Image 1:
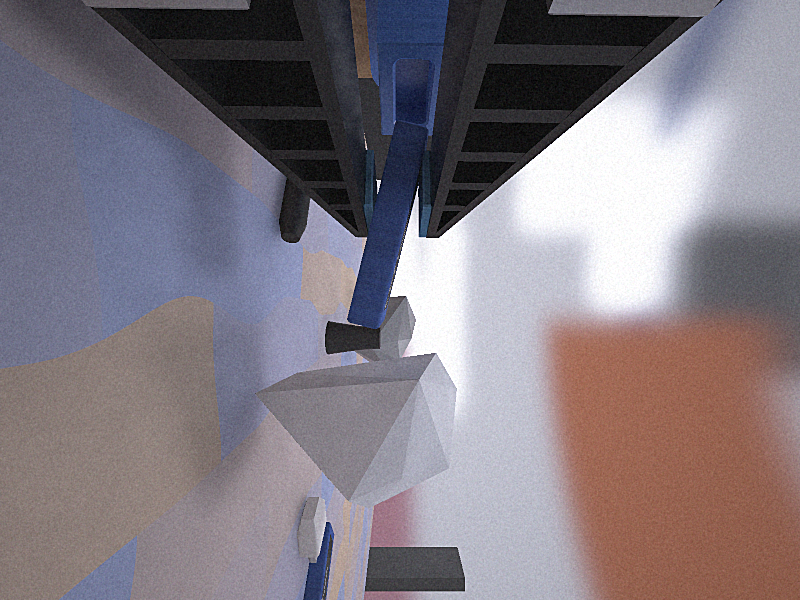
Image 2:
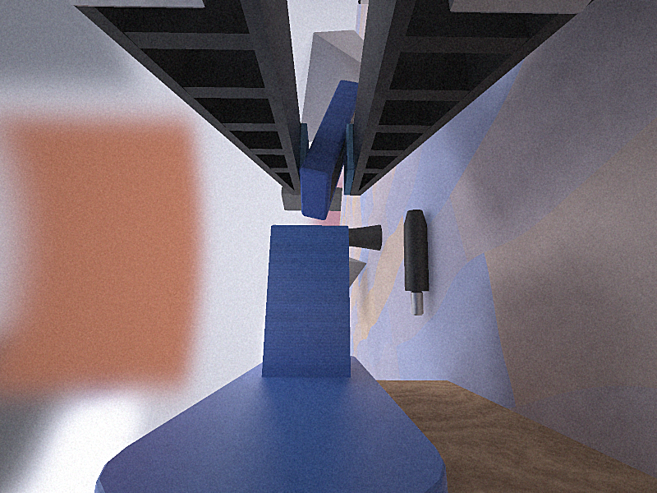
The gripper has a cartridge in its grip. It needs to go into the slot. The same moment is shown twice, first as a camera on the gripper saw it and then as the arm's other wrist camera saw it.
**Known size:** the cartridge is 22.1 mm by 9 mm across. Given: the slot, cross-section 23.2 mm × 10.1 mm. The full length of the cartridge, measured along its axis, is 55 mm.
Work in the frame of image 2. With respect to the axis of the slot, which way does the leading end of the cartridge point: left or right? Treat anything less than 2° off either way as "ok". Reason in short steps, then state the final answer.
Leading end at [313, 197]
50 mm back along its center line: [345, 113]
If it were straight, that would be at [316, 73]
The difference has a component of 32.0 px right
At about 2.53 px/mm, that's 32.0 / 2.53 = 12.6 mm
Its rear end leans asin(12.6 / 50) = 15° that way, so its leading end points left
So: Left
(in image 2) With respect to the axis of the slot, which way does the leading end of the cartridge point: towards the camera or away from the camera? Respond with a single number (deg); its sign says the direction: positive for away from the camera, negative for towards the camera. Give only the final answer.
-18
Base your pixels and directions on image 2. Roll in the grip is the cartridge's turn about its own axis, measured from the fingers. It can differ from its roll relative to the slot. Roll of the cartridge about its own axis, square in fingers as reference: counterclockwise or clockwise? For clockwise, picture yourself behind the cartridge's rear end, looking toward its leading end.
Counterclockwise
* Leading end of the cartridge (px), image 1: [412, 139]
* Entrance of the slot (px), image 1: [412, 97]
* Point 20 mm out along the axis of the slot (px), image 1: [412, 153]
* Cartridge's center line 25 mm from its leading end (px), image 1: [391, 223]
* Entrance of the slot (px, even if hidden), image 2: [312, 242]
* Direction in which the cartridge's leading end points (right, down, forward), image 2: [-0.24, 0.80, -0.55]
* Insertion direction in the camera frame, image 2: [-0.01, 0.97, -0.26]
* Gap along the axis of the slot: 15.0 mm
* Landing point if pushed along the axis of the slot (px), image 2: [312, 242]
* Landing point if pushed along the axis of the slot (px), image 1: [412, 97]
